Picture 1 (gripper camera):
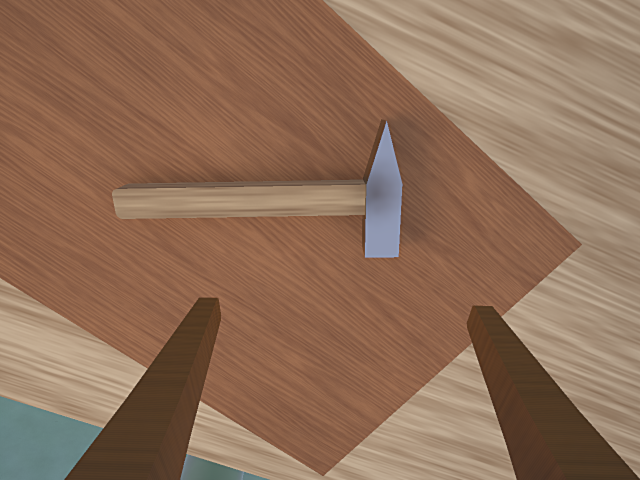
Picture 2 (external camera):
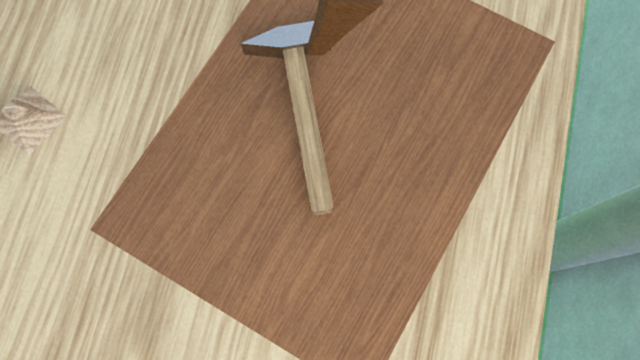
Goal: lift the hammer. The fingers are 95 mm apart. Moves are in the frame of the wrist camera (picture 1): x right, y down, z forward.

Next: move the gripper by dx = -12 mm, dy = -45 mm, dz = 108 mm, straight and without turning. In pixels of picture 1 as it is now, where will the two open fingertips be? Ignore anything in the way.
(243, 210) and (389, 215)

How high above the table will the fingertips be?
17 mm

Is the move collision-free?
No.

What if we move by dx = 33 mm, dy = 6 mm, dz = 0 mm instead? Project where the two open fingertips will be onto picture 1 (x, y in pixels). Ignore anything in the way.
(307, 322) and (556, 330)

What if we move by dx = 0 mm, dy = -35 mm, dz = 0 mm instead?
(219, 214) and (469, 222)

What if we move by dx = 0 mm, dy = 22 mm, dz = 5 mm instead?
(222, 360) and (464, 367)

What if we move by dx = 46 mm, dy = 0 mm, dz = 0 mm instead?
(340, 306) and (589, 314)
